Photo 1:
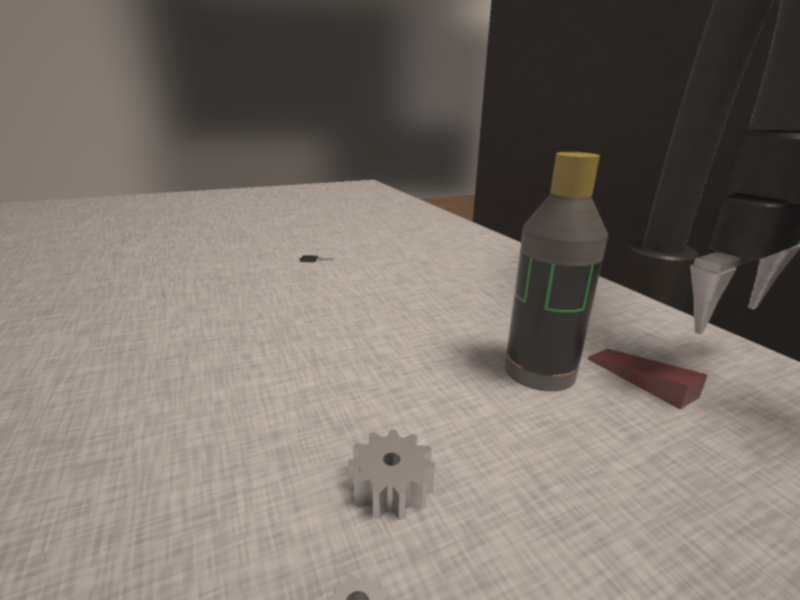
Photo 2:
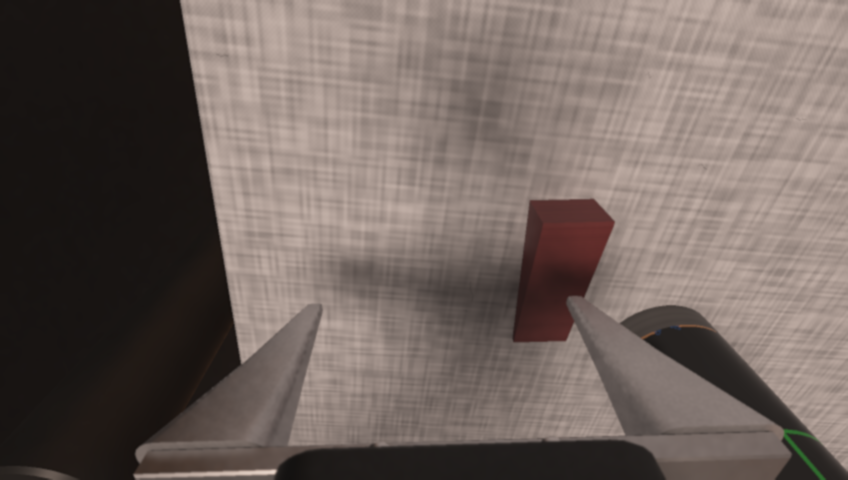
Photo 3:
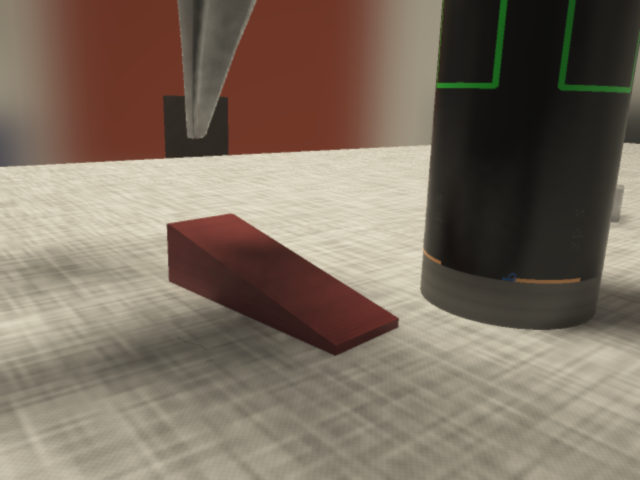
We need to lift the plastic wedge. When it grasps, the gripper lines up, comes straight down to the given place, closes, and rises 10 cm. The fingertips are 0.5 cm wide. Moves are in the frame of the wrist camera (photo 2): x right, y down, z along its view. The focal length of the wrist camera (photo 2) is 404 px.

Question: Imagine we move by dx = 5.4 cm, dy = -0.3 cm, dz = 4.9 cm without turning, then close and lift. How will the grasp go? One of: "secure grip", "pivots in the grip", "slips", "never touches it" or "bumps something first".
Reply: secure grip

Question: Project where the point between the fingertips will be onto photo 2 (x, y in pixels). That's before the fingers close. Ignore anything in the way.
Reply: (556, 280)

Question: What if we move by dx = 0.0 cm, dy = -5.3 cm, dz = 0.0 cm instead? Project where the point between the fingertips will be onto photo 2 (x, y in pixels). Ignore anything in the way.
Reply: (445, 150)

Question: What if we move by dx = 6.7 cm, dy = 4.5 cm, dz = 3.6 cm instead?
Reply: (596, 394)

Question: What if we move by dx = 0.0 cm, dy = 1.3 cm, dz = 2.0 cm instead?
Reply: (442, 329)

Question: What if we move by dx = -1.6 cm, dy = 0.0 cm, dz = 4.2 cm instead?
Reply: (405, 289)

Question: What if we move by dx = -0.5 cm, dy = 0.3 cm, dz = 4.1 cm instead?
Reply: (428, 295)

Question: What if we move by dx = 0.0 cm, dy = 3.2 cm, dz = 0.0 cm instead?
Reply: (445, 397)

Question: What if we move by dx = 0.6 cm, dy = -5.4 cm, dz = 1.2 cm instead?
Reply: (460, 155)
